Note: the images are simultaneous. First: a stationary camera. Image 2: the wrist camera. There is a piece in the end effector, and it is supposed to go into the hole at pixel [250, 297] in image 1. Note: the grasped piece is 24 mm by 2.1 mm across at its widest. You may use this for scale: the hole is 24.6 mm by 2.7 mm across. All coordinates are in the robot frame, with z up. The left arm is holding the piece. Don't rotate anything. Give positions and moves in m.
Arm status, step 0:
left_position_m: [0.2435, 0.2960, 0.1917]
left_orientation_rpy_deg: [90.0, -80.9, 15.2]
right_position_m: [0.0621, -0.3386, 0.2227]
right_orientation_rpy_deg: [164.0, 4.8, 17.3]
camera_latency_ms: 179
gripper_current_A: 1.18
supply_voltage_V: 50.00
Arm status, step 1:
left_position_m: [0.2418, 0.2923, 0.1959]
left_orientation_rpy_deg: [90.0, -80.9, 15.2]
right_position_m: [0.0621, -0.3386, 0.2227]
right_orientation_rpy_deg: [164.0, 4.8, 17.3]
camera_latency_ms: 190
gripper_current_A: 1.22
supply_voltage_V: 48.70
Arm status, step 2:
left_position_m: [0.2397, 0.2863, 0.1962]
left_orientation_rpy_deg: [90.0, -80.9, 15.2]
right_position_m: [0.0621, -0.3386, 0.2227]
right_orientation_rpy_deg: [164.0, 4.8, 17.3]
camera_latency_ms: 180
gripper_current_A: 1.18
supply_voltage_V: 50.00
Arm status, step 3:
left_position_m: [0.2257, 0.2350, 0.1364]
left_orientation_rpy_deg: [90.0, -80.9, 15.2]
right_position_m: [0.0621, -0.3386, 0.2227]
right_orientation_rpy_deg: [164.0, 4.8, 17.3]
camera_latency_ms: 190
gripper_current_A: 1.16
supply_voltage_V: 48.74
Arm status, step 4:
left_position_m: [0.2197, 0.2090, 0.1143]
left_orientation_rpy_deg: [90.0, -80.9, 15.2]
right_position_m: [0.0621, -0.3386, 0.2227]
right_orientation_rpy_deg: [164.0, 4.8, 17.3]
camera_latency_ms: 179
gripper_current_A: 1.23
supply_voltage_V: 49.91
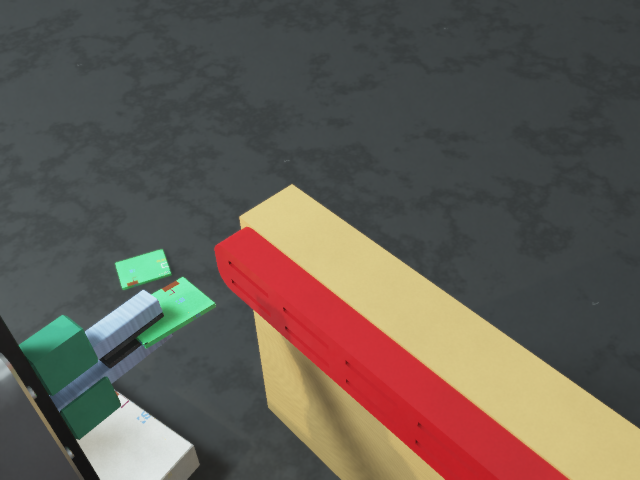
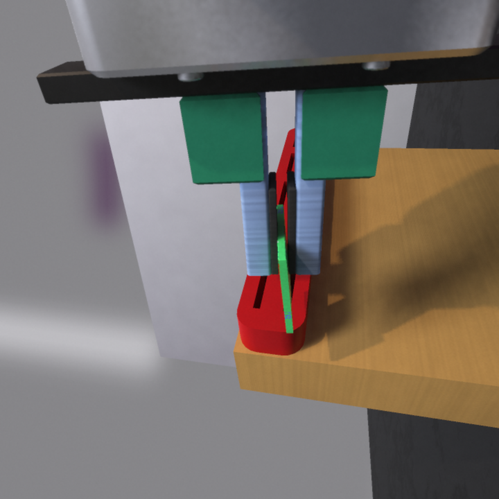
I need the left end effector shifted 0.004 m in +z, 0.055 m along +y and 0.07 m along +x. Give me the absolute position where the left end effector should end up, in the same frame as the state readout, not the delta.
[0.2897, 0.2640, 0.1183]
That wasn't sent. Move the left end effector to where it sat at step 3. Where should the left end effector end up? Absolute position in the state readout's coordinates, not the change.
[0.2257, 0.2350, 0.1364]
